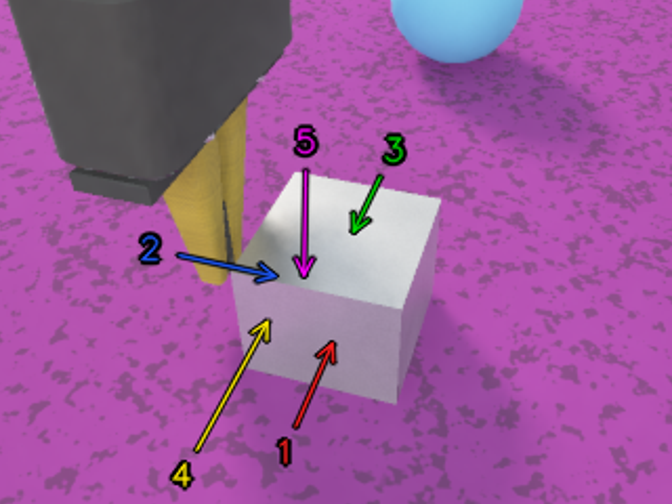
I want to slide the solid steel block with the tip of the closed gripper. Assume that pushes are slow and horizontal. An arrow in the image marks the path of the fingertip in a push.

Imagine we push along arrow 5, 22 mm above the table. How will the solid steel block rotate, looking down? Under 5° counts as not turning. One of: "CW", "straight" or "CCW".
CCW
